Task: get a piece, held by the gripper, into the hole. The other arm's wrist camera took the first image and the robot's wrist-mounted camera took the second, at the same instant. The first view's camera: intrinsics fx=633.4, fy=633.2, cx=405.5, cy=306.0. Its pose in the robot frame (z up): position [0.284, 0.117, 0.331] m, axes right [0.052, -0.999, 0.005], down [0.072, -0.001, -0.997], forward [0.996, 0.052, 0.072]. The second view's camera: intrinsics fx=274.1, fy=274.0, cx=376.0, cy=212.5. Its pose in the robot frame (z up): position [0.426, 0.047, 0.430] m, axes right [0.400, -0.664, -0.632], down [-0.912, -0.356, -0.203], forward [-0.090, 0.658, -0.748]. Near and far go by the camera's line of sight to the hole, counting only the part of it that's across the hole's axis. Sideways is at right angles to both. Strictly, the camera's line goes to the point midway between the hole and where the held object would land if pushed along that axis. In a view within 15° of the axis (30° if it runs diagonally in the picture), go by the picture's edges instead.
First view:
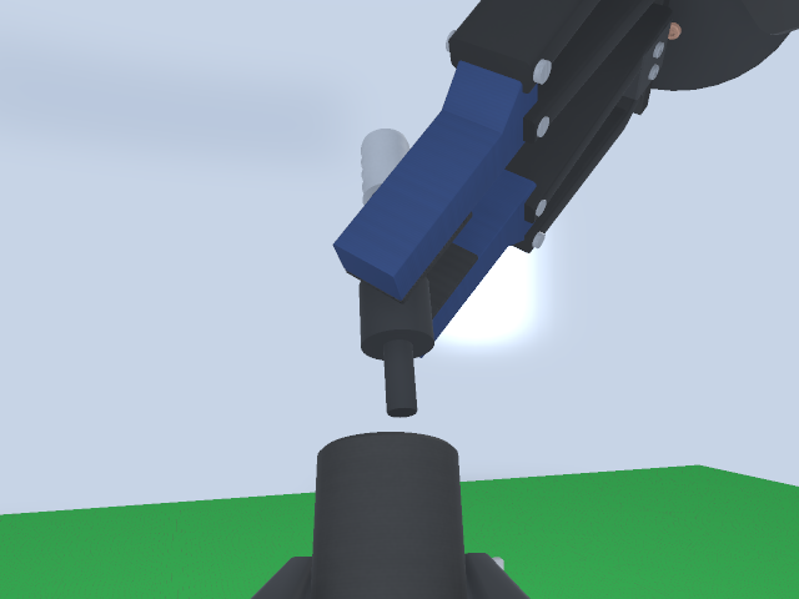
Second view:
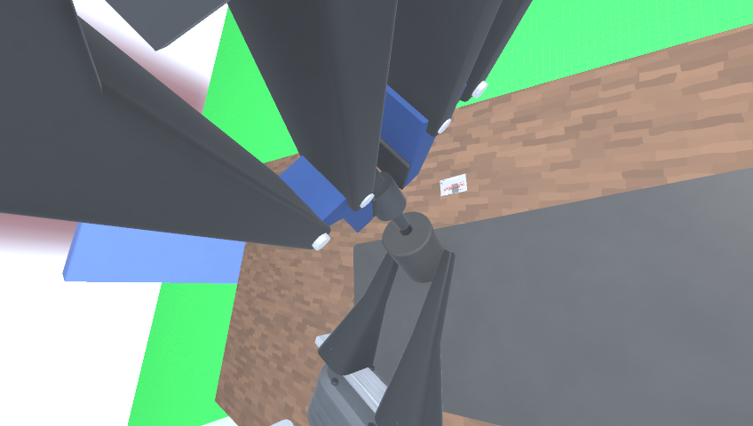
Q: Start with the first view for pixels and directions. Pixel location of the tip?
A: [402, 412]
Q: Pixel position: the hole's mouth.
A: [385, 454]
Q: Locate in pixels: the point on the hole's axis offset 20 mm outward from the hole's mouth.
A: [385, 362]
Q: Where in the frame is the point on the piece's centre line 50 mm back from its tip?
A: [389, 214]
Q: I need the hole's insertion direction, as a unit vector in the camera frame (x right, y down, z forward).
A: [0.02, 0.87, -0.49]
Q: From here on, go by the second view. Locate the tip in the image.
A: [403, 225]
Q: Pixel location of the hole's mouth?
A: [406, 229]
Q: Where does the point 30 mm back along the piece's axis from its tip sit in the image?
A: [375, 185]
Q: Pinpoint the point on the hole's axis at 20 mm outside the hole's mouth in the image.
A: [390, 206]
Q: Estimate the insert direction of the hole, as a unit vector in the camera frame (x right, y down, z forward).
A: [0.43, 0.59, 0.68]
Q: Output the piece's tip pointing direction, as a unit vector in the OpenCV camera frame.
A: [0.47, 0.59, 0.66]
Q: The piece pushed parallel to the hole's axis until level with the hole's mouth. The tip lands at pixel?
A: [409, 234]
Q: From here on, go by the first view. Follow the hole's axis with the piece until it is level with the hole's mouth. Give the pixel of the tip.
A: [402, 452]
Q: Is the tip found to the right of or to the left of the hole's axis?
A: Right
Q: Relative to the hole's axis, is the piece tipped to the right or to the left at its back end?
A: Left
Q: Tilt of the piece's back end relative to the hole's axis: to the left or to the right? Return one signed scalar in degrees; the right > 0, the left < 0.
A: -3
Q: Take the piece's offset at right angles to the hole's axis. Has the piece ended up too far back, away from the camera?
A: No
